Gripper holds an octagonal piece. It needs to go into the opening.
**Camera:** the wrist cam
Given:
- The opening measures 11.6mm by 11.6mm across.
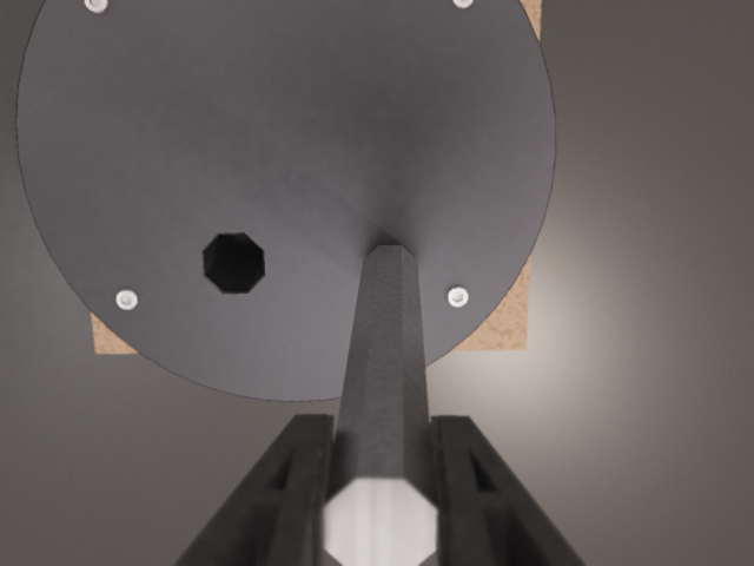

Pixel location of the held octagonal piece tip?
(390, 271)
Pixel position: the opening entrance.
(233, 263)
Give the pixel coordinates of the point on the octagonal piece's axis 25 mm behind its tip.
(388, 314)
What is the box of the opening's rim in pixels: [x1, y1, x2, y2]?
[202, 234, 263, 292]
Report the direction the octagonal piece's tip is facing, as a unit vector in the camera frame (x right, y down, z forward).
[0.03, -0.29, 0.96]
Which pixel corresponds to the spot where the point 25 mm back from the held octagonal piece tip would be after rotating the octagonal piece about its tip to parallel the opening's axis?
(391, 314)
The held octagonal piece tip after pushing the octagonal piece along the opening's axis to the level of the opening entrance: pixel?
(390, 269)
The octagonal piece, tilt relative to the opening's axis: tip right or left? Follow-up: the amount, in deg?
1 degree right
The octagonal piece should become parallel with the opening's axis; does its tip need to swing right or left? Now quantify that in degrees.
1 degree left
